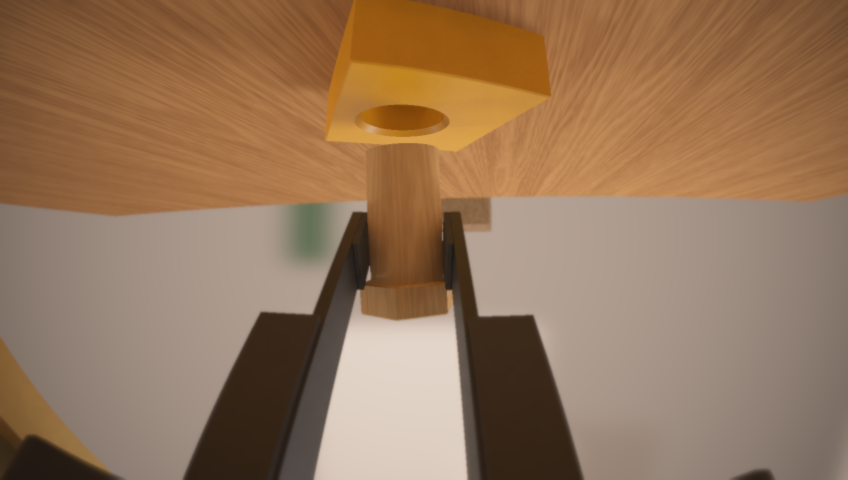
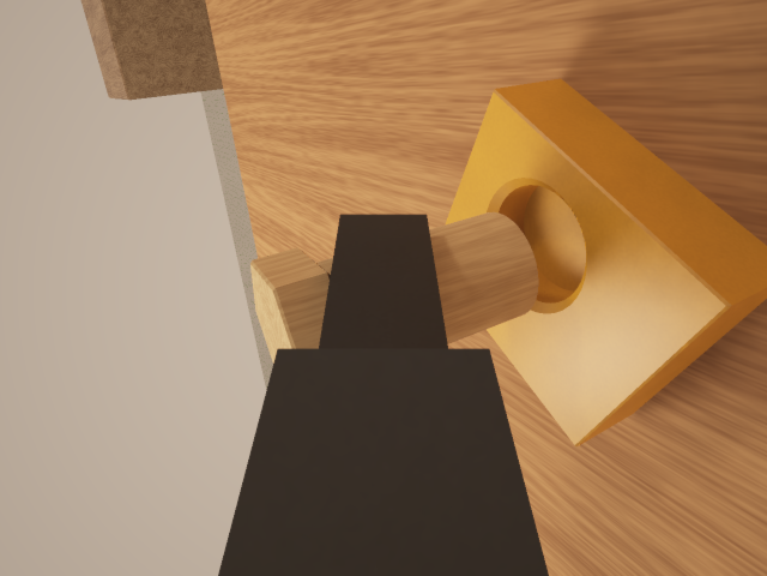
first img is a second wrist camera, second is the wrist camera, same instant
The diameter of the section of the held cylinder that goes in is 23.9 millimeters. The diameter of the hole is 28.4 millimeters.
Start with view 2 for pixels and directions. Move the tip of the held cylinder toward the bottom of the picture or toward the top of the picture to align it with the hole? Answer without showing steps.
up
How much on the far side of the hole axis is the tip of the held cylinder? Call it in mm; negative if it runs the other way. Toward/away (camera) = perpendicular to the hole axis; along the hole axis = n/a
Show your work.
View 2: leading end at (501, 265), hole at (530, 247)
View 1: leading end at (401, 151), hole at (402, 122)
Let g be the gap along the axis, d the offset away from view 2's camera, and s the offset downward in view 2
s ≈ 1.7 mm
In view 2 it looks 7.0 mm out along the axis: 0.75 g + 0.67 d - 0.01 s = 7.0
In view 1 it looks 0.1 mm across the axis (right is positive): 0.68 d + 0.74 s = 0.1
Solving: g = 10.9 mm, d = -1.7 mm
Answer: -1.7
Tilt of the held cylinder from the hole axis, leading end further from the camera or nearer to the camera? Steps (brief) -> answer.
Leading end at (501, 265)
50 mm back along its center line: (286, 338)
If it were straight, that would be at (290, 337)
The difference has a component of 5.5 px further from the camera
At about 1.39 px/mm, that's 5.5 / 1.39 = 4.0 mm
Its tail end leans asin(4.0 / 50) = 5° that way, so its leading end points nearer to the camera
Answer: nearer
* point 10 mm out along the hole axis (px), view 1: (401, 150)
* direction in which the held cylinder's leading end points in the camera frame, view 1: [-0.05, -1.00, -0.02]
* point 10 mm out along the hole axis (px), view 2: (497, 258)
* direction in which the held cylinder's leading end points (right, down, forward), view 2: [0.89, -0.29, 0.36]
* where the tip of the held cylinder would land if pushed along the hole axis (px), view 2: (537, 252)
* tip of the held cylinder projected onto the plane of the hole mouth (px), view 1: (402, 120)
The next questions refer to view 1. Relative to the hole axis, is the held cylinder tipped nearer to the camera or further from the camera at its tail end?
further
